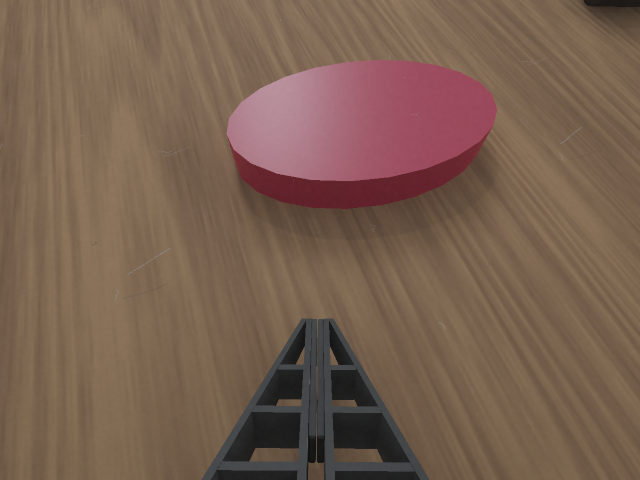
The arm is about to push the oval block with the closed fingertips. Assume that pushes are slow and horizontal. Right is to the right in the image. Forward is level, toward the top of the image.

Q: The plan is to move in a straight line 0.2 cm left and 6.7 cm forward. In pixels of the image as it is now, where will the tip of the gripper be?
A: [313, 150]

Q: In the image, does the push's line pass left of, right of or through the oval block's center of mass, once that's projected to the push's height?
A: Left of it

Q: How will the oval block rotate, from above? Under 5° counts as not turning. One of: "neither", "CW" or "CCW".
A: CW

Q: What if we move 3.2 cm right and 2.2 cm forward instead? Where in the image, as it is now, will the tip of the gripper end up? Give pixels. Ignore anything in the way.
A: [419, 261]
